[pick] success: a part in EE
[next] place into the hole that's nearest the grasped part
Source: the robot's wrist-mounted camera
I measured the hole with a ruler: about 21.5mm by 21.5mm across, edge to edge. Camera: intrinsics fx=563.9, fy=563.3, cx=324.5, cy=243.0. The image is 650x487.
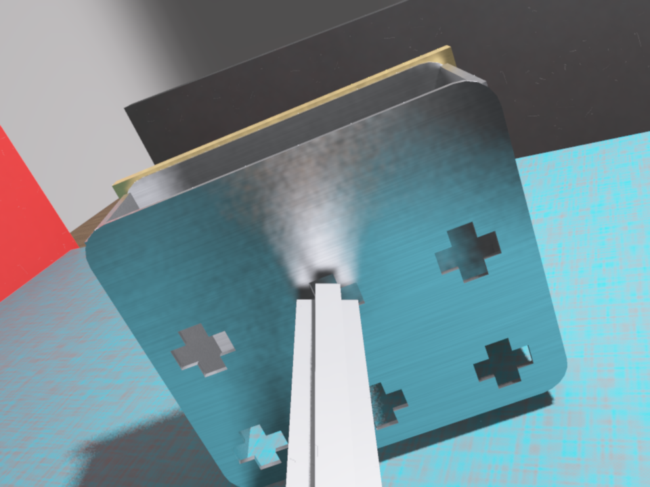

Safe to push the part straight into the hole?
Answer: No. Swing the part's back end 2 degrees right, pivoting on its tip. Roll it 22 degrees counterclockwise, as seen from its back end. Shift the part 1.9 mm right and 0.8 mm to the far side. Then slide it straight in.
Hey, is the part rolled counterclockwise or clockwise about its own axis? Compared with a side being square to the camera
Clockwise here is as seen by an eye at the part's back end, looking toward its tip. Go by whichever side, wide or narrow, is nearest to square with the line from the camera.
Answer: Clockwise
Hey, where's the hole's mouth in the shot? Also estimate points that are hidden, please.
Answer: (332, 303)
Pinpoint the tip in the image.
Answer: (327, 310)
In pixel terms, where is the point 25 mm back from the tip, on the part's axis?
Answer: (328, 355)
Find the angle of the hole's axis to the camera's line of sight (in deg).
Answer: 30 degrees
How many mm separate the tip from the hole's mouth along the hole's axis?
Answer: 5.6 mm
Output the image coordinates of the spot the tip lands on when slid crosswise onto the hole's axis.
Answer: (333, 311)
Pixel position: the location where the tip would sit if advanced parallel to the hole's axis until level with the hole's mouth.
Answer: (326, 301)
